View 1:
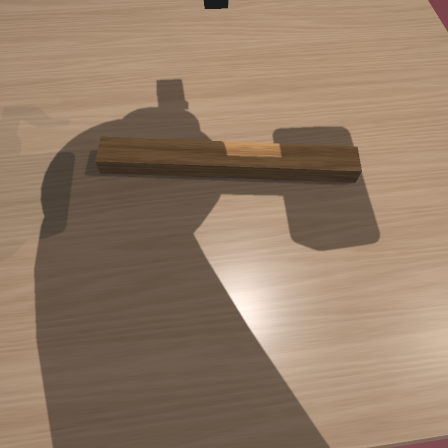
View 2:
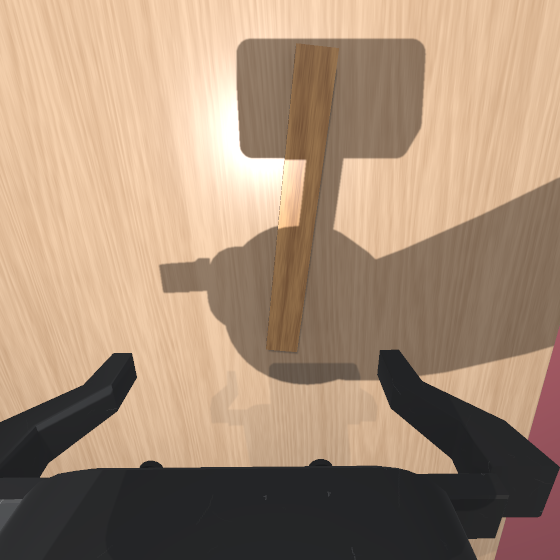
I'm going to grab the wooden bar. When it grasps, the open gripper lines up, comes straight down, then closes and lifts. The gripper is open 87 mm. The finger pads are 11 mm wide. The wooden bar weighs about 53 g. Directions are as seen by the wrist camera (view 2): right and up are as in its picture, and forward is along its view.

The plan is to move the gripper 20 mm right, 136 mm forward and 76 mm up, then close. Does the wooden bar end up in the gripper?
Yes.

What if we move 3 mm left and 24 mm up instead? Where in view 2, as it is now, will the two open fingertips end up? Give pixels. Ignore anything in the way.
[126, 297] and [369, 294]

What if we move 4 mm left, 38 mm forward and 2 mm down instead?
[158, 351] and [347, 349]

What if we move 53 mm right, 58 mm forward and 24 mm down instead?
[281, 385] and [449, 383]

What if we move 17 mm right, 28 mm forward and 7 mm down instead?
[198, 366] and [399, 364]
